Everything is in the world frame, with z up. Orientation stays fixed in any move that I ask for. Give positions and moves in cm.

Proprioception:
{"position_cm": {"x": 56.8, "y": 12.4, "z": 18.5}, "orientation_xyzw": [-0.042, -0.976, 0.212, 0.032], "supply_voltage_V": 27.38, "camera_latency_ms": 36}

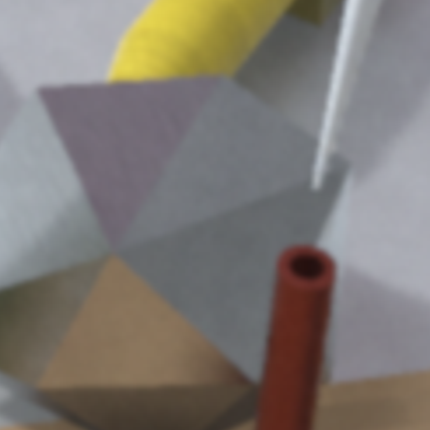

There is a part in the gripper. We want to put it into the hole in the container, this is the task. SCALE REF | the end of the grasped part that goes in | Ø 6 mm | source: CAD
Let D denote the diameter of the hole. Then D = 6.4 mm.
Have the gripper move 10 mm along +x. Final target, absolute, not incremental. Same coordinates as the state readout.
{"x": 57.8, "y": 12.4, "z": 18.5}
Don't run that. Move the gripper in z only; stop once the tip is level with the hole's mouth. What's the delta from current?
{"x": 0.0, "y": 0.0, "z": -1.7}
